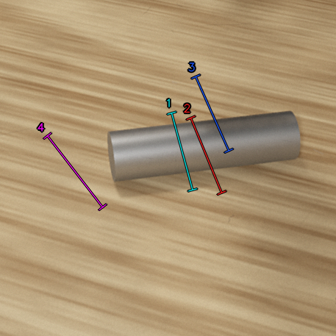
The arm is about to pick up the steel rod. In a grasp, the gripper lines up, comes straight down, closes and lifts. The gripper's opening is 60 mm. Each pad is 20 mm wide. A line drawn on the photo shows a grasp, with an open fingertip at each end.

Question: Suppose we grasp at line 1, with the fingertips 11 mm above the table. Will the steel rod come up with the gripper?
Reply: Yes.
